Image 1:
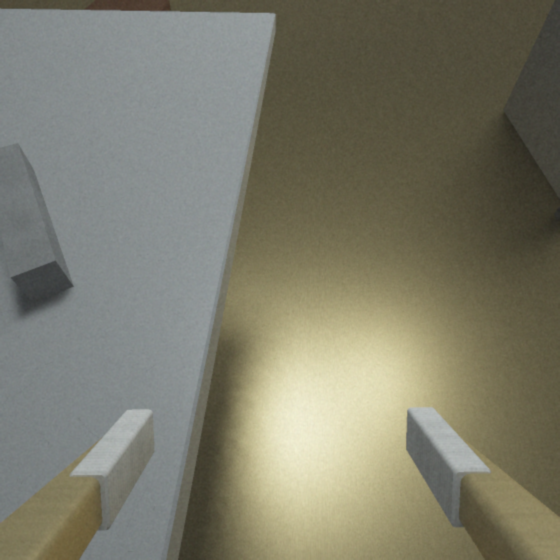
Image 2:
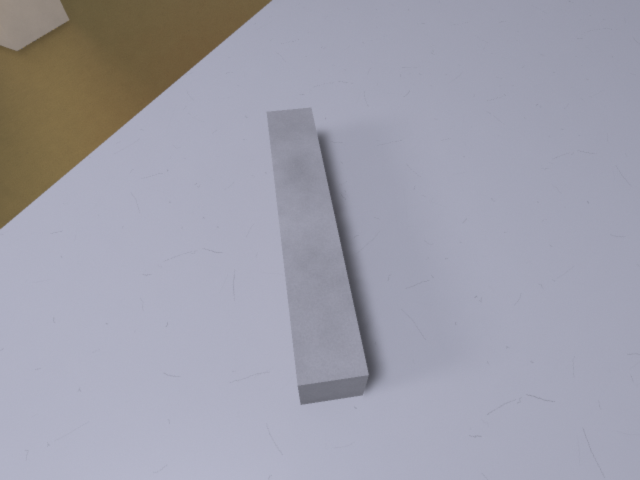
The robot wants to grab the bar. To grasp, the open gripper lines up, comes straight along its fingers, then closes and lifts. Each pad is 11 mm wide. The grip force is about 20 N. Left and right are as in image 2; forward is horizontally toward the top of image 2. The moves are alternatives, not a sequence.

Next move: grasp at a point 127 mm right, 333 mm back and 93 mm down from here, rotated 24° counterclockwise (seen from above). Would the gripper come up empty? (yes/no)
no

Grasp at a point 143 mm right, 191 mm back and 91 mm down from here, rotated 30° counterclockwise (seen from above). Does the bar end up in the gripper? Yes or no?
No

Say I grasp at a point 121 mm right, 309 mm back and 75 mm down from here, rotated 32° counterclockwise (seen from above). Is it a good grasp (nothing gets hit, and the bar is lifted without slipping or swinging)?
Yes.
